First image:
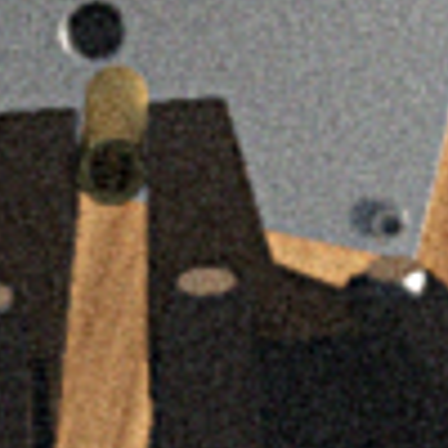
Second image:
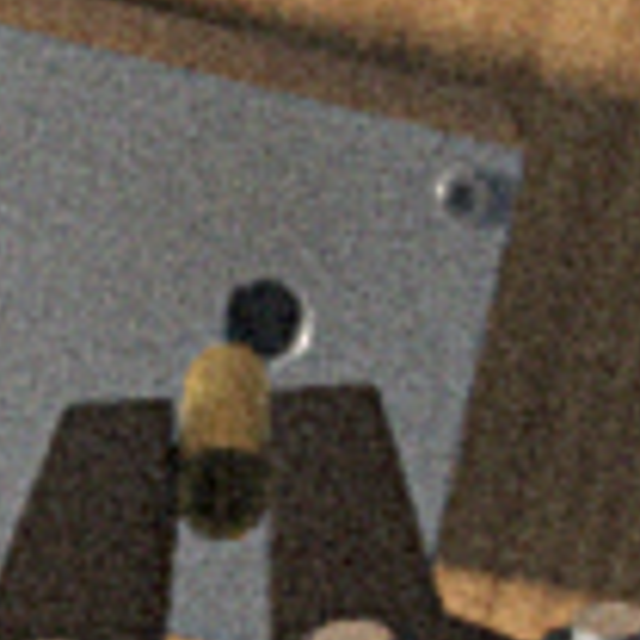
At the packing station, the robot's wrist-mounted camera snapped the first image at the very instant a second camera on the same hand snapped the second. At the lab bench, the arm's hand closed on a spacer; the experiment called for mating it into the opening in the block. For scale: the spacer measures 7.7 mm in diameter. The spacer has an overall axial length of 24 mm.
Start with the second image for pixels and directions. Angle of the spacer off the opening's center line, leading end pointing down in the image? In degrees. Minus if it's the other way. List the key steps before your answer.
Leading end at (227, 387)
20 mm back along its center line: (223, 473)
If it were straight, that would be at (219, 462)
The difference has a component of 11.1 px down in the image
At about 12.77 px/mm, that's 11.1 / 12.77 = 0.9 mm
Its rear end leans asin(0.9 / 20) = 3° that way, so its leading end points up in the image
Answer: -3
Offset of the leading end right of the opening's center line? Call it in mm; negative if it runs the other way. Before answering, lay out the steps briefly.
Leading end at (227, 387), opening at (265, 321)
Gap along the axis ≈ 22.6 mm
Pushed straight in, it lands at (235, 319)
Its miss has a component of 30.2 px left
Scale that way ≈ 9.95 px/mm
Offset = 30.2 / 9.95 = 3.0 mm
Answer: -3.0
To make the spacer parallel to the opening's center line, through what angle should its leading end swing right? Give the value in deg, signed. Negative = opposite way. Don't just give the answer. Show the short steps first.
Leading end at (227, 387)
20 mm back along its center line: (223, 473)
If it were straight, that would be at (219, 462)
The difference has a component of 4.0 px right
At about 12.42 px/mm, that's 4.0 / 12.42 = 0.3 mm
Its rear end leans asin(0.3 / 20) = 1° that way, so its leading end points left
Answer: 1
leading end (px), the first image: (116, 96)
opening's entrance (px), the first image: (94, 31)
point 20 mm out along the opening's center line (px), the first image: (91, 86)
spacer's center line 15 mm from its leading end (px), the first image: (113, 140)
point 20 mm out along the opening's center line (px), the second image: (261, 381)
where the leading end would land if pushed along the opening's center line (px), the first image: (116, 33)
